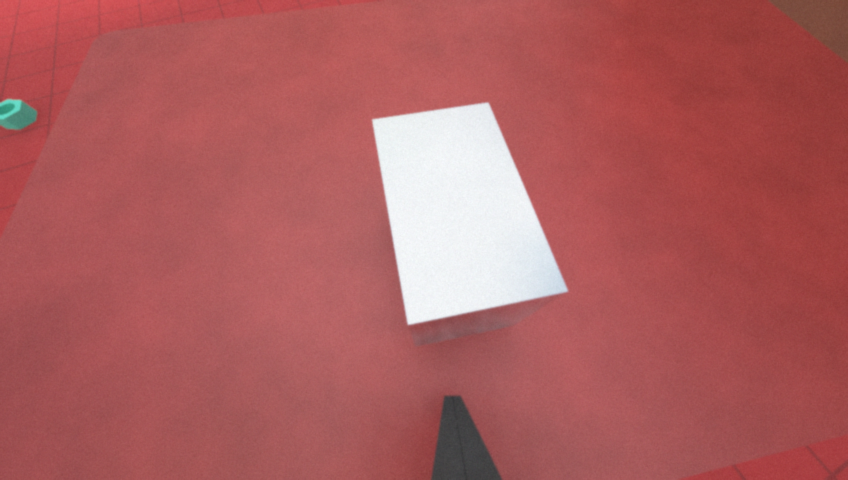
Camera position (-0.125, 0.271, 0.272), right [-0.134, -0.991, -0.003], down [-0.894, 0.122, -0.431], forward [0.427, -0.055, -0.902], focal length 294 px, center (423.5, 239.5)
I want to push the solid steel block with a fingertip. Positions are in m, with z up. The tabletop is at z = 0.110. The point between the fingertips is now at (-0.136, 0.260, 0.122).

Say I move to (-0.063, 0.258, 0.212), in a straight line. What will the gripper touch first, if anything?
The solid steel block

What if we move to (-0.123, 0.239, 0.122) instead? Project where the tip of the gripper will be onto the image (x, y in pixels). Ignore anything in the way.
(491, 365)

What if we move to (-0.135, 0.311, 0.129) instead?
(332, 419)

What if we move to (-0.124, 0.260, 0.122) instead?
(447, 374)
